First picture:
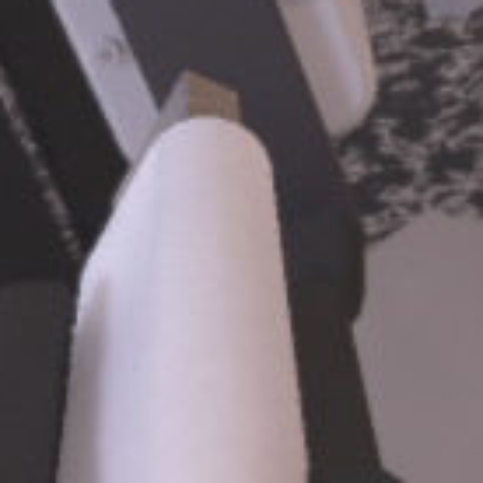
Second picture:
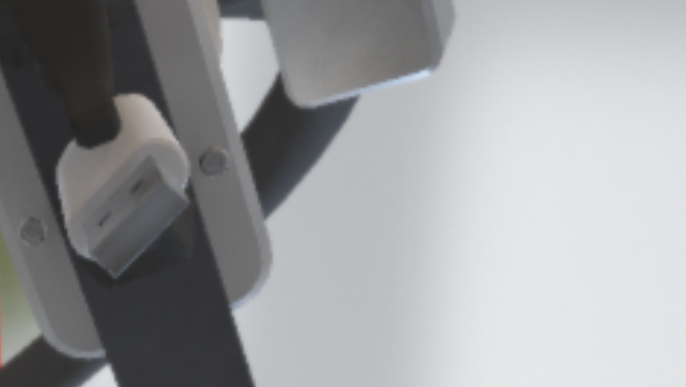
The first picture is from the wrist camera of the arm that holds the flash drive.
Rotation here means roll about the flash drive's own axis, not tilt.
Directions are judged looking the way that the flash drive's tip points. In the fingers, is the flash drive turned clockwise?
yes
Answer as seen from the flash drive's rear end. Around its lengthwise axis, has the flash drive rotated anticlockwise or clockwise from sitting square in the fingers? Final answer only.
clockwise
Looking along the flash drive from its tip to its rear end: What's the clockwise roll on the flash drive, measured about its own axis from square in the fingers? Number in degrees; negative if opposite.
-27
